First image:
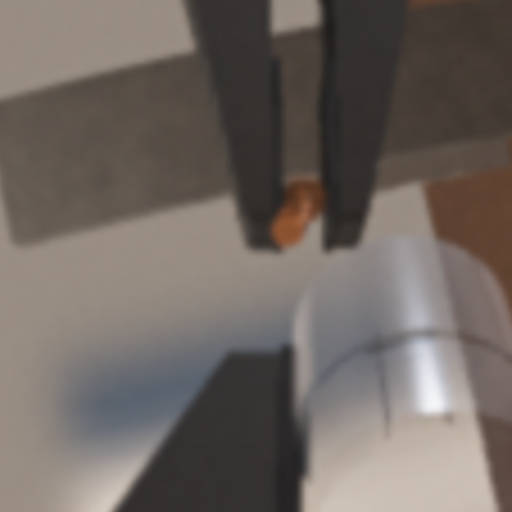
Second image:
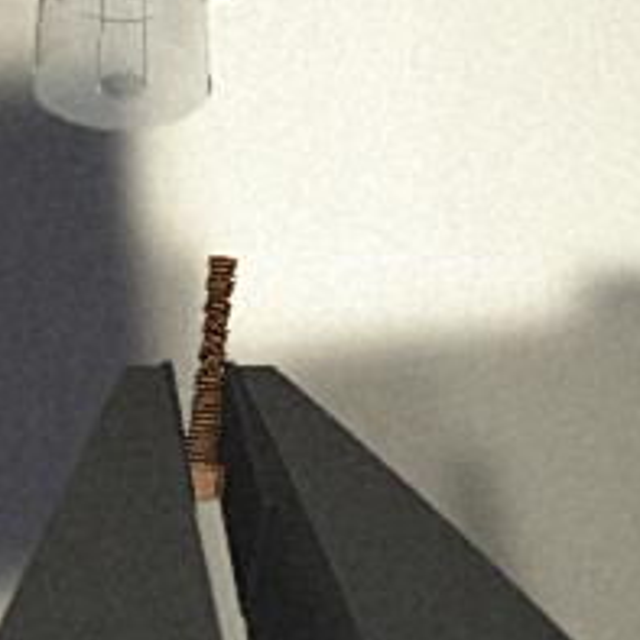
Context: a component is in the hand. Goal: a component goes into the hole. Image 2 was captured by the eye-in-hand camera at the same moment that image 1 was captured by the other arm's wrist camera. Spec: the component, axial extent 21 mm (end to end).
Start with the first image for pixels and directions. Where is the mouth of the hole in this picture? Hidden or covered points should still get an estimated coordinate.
(402, 333)

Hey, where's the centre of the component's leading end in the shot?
(288, 232)

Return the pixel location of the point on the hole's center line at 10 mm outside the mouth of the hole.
(392, 275)

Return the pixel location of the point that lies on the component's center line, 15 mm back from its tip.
(300, 206)

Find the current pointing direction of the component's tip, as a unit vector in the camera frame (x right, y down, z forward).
[-0.09, 0.37, -0.93]

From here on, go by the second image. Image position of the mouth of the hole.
(122, 87)

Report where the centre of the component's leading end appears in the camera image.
(223, 257)

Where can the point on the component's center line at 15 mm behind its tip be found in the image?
(203, 426)

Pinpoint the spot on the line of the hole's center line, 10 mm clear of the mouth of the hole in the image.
(120, 179)

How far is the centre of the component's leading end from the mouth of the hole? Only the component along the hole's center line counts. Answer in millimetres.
17.4 mm

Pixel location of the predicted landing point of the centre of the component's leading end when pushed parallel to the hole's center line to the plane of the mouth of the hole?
(217, 88)

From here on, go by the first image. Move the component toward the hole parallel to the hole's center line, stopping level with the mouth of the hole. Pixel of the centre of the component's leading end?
(288, 325)

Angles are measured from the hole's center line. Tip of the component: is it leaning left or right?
Left.

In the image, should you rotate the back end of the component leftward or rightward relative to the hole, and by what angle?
Leftward, 3°

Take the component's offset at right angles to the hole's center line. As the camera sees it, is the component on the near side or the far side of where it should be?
the near side

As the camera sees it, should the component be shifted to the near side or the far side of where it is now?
the far side

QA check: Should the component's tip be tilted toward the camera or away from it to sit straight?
The tip should be tilted 15° away from the camera.

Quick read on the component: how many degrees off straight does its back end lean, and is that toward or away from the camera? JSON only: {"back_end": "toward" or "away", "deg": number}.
{"back_end": "away", "deg": 15}
